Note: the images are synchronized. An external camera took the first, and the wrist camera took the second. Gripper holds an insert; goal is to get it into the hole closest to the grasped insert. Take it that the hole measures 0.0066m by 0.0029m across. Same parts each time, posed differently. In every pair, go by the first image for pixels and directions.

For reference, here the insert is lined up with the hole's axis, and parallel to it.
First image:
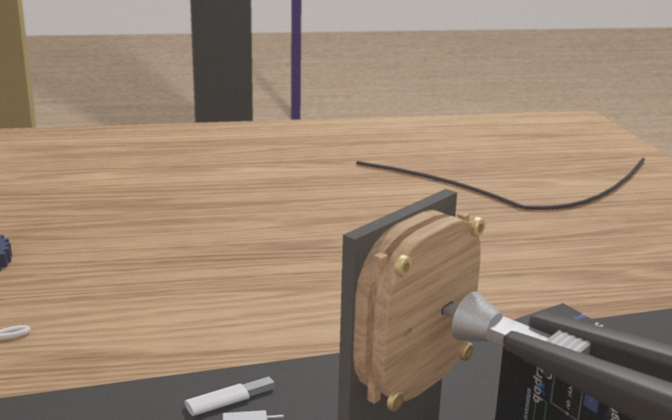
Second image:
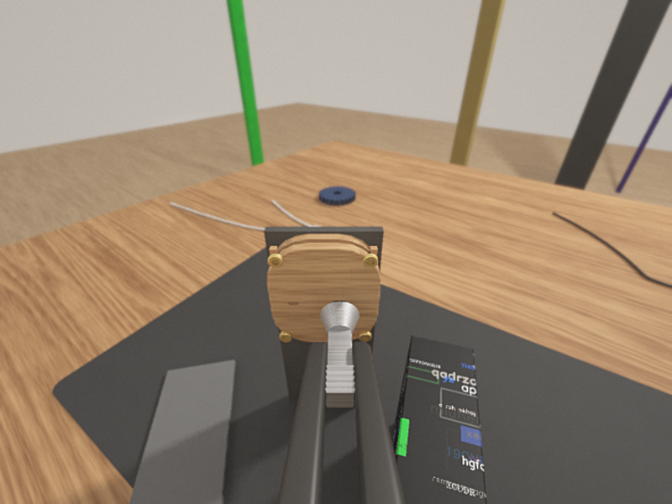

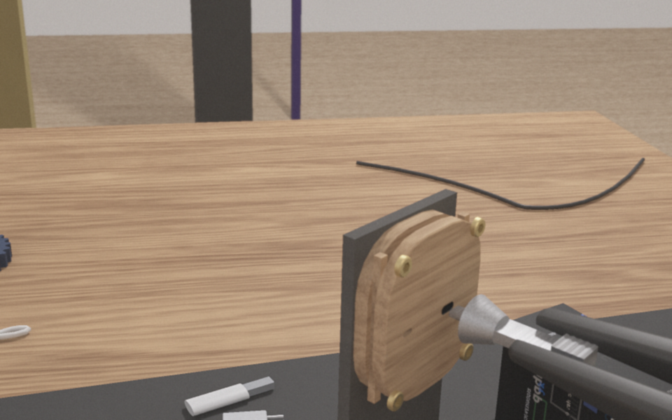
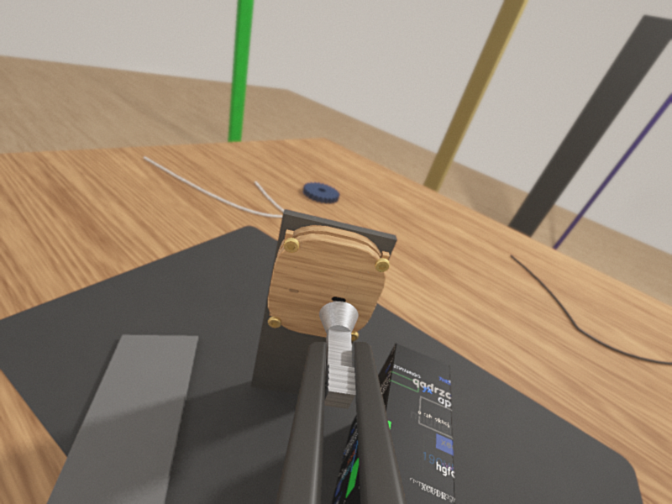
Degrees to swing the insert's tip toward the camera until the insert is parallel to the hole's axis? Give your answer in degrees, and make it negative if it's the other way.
0

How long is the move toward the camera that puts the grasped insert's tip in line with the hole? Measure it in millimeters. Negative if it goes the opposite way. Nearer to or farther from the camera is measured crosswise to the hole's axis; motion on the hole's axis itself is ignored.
0
